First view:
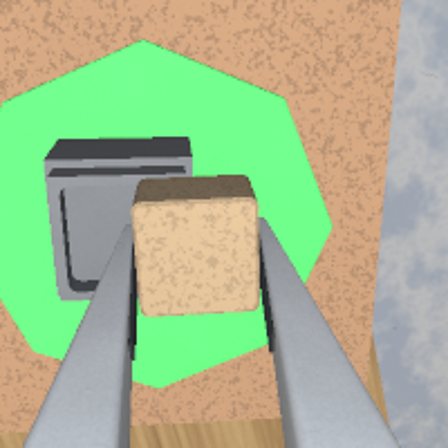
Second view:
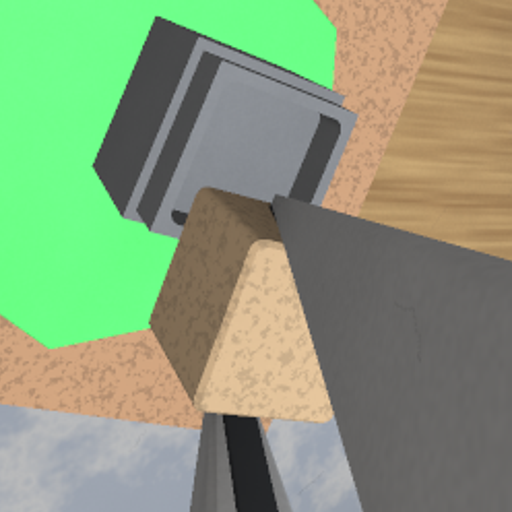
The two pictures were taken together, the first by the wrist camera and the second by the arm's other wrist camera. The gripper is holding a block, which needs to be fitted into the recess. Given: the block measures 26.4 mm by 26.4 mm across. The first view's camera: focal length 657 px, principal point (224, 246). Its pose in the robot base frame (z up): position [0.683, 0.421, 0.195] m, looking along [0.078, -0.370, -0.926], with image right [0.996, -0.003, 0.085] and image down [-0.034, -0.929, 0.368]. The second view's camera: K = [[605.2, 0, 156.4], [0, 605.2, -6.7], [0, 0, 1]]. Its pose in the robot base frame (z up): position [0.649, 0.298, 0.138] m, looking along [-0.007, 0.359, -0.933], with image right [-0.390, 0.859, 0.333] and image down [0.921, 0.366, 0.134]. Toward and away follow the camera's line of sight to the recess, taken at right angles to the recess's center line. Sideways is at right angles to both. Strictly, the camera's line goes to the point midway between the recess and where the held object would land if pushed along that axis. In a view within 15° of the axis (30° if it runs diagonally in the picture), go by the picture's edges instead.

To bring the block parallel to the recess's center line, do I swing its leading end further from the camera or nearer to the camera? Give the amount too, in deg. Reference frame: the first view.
nearer, 1°
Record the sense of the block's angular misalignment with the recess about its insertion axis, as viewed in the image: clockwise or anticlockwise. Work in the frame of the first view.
anticlockwise
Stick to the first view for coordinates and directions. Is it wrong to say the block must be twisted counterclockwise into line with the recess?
Yes
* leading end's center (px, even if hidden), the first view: (196, 228)
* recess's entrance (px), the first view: (121, 239)
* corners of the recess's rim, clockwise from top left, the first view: (58, 186), (175, 183), (179, 288), (69, 292)
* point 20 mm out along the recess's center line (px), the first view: (115, 273)
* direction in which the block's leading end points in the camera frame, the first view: [-0.06, -0.36, 0.93]
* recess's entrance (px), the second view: (259, 170)
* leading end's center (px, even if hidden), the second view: (233, 267)
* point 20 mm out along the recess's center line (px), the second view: (325, 224)
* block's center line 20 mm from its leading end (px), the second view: (296, 337)
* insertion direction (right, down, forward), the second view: [-0.33, -0.13, 0.93]
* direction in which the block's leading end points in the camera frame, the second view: [-0.35, -0.11, 0.93]
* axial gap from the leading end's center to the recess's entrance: 0.0007 m
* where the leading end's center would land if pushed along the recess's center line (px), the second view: (231, 265)
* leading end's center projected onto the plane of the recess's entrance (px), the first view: (196, 227)
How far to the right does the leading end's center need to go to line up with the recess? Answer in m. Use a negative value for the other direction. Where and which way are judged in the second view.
0.0155
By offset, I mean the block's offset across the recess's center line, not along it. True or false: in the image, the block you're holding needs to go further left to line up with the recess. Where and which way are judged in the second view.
False
